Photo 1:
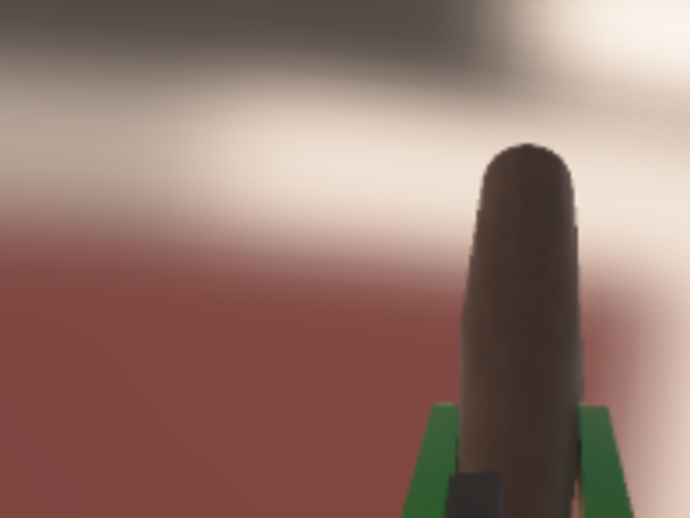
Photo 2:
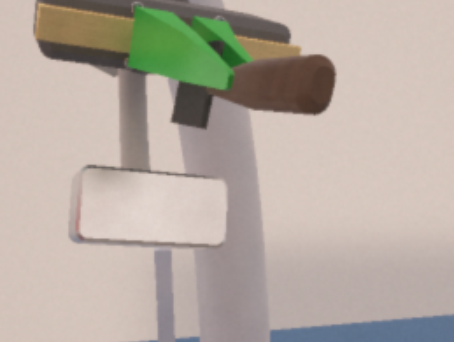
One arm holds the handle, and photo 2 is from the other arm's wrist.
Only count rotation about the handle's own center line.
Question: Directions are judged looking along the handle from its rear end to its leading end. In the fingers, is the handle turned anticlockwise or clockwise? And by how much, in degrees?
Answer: Anticlockwise, 6.3°

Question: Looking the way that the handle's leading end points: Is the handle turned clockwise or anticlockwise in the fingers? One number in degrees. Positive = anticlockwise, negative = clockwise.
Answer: 6.3

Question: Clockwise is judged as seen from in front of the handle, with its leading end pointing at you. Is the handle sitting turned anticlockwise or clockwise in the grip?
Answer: Clockwise

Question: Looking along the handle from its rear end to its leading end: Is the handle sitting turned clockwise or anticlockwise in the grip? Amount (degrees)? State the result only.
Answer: Anticlockwise, 6.3°

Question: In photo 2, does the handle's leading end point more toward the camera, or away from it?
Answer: Toward
